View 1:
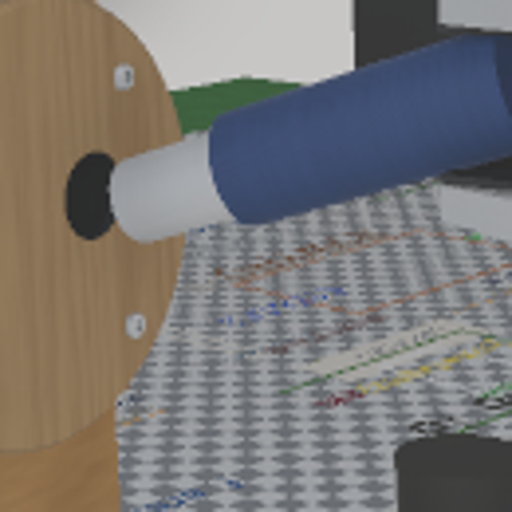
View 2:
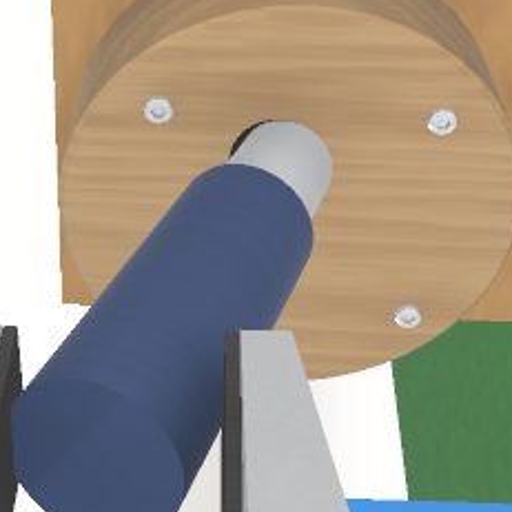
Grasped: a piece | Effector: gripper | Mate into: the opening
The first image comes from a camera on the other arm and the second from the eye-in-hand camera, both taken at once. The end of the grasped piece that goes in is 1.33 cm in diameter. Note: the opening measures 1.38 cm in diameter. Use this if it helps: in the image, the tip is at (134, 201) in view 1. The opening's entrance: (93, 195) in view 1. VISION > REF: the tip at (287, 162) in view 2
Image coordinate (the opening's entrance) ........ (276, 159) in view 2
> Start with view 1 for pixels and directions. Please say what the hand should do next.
Swing the piece's rear end 20.2° down in the image and 2.1° toward the camera, pivoting on its tip. Shift the piece 3 mm toward the camera. Then guide it straight in.
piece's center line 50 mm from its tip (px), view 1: (421, 115)
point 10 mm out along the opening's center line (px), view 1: (144, 202)
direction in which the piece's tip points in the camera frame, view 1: [-0.78, 0.22, 0.58]
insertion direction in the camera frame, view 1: [-0.76, -0.13, 0.63]
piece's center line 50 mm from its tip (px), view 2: (156, 363)
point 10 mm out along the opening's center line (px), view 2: (279, 200)
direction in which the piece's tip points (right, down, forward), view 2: [0.32, -0.37, 0.87]
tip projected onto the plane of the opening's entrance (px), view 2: (285, 141)
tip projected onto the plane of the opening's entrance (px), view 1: (107, 198)
